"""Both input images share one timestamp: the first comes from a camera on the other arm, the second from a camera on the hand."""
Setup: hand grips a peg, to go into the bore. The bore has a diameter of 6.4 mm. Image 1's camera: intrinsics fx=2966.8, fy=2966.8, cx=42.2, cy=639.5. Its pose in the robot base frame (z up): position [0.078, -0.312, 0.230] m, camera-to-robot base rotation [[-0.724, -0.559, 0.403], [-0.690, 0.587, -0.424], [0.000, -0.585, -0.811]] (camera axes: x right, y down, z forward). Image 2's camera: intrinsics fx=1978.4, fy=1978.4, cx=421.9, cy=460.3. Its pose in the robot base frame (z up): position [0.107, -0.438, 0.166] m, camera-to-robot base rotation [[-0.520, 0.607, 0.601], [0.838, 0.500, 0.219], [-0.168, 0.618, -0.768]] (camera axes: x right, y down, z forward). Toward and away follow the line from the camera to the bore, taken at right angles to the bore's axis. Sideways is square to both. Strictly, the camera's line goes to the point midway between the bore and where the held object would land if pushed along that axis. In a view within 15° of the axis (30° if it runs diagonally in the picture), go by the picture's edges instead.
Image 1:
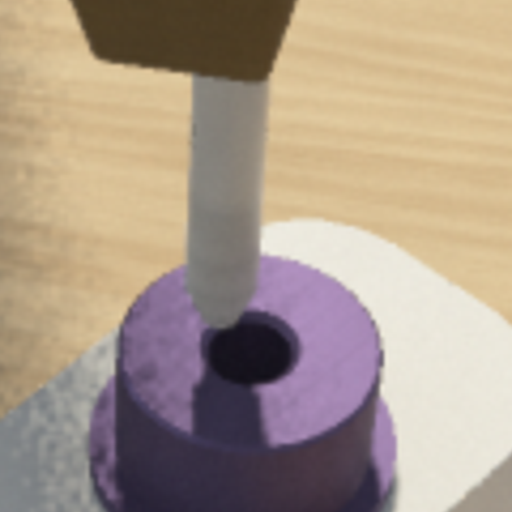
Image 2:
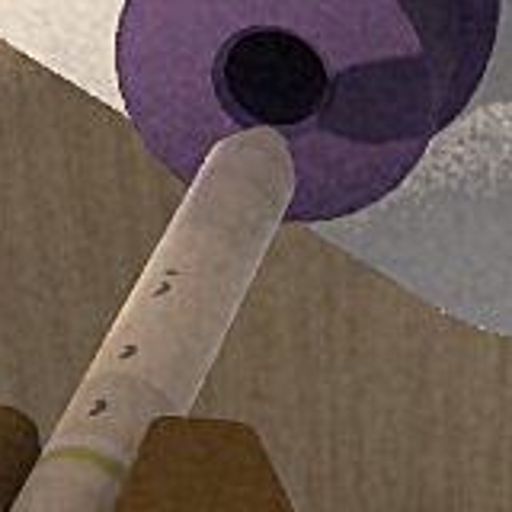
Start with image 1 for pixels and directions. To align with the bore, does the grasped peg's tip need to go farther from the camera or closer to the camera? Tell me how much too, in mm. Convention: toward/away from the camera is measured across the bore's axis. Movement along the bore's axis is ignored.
0.1 mm closer

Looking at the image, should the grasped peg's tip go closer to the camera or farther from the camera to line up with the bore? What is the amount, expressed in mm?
0.1 mm closer

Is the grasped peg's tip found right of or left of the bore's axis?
left

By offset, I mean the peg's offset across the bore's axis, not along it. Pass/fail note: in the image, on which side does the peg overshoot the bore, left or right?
Left

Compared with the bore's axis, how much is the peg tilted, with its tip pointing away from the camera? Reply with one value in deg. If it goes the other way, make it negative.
-2

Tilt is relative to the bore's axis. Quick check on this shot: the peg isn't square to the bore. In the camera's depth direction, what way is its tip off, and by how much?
Toward the camera, 2°
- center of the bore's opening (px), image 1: [250, 347]
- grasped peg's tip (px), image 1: [219, 314]
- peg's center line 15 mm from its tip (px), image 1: [227, 164]
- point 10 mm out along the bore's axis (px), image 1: [258, 256]
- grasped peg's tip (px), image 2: [265, 147]
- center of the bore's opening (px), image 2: [273, 83]
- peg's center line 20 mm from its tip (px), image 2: [164, 341]
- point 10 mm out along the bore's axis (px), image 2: [233, 166]
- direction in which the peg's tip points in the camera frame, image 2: [0.20, -0.63, 0.75]
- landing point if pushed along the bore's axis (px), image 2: [277, 119]
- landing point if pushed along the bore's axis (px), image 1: [217, 344]

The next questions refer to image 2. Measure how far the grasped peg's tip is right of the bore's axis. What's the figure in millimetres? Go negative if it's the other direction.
1.2
